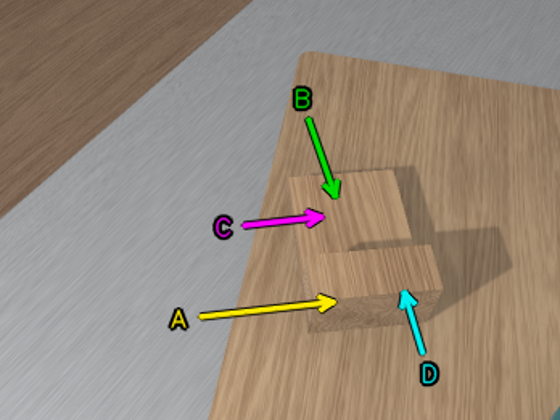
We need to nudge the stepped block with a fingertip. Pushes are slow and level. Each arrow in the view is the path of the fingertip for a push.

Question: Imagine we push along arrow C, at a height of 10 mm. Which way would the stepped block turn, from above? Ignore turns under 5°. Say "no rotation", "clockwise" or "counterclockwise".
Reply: clockwise
